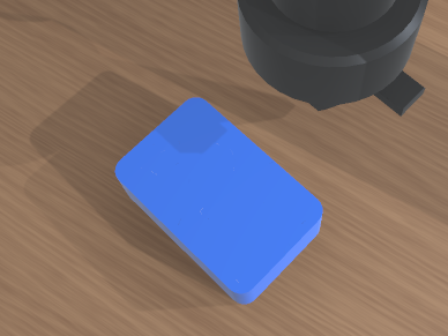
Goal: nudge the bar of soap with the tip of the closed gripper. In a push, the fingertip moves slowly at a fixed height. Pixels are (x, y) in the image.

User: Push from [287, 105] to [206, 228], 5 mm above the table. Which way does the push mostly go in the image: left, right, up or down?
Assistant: down

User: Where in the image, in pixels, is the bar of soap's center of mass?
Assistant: [219, 198]

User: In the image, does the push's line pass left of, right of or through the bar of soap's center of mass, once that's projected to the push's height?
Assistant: Through it

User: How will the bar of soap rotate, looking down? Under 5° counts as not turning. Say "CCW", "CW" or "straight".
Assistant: straight
